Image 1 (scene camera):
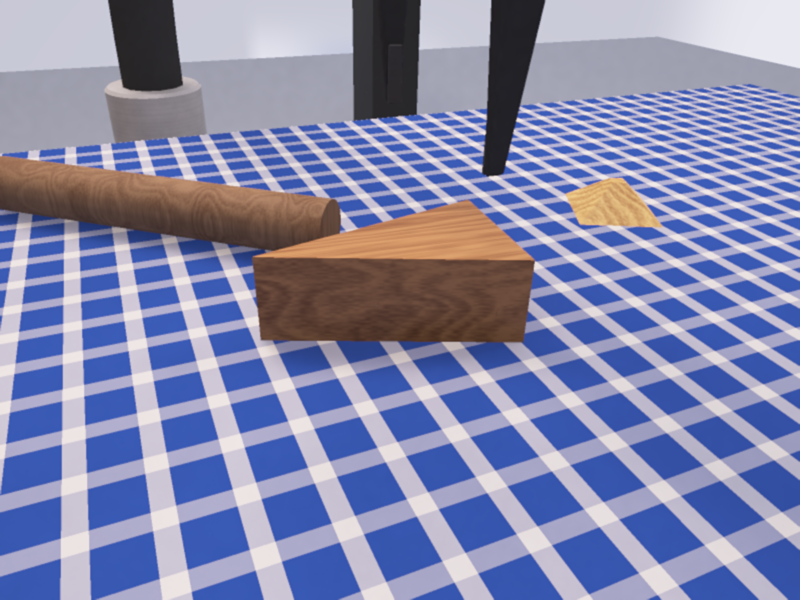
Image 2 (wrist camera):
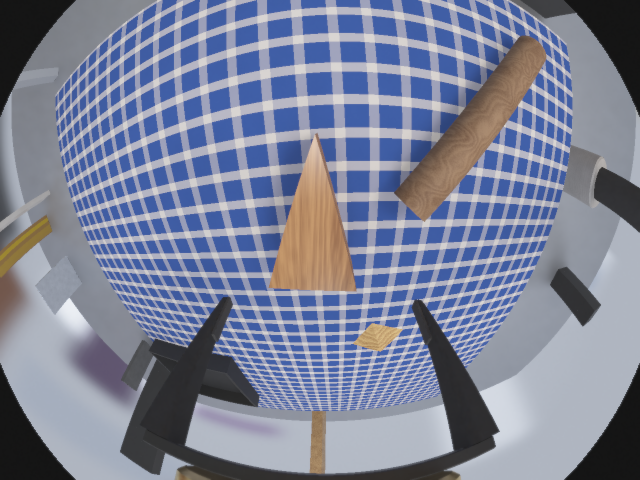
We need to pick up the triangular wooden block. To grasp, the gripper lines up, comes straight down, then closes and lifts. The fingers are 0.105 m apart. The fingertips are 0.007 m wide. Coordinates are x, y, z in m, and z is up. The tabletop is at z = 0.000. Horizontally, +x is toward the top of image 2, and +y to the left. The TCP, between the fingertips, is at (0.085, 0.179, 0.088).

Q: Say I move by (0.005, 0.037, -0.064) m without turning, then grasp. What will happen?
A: A finger hits the triangular wooden block on the way in.
